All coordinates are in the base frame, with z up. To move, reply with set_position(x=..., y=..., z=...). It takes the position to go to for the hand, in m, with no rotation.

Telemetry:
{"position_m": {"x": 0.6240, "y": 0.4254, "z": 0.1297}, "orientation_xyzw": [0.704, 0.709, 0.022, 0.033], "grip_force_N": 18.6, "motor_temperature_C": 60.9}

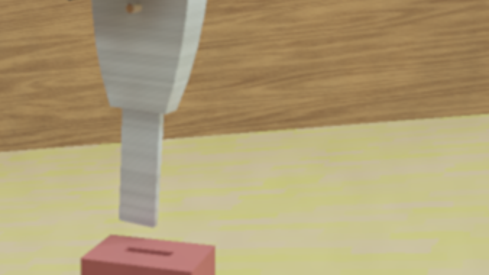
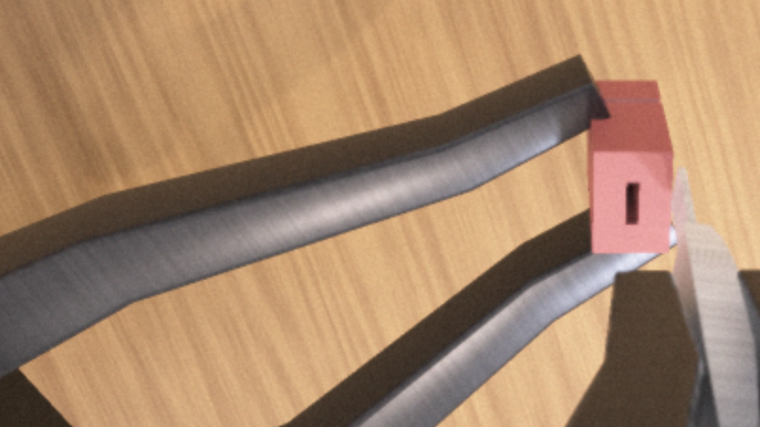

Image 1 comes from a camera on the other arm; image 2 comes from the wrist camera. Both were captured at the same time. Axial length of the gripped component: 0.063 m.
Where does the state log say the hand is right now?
{"x": 0.6240, "y": 0.4254, "z": 0.1297}
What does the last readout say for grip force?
18.6 N
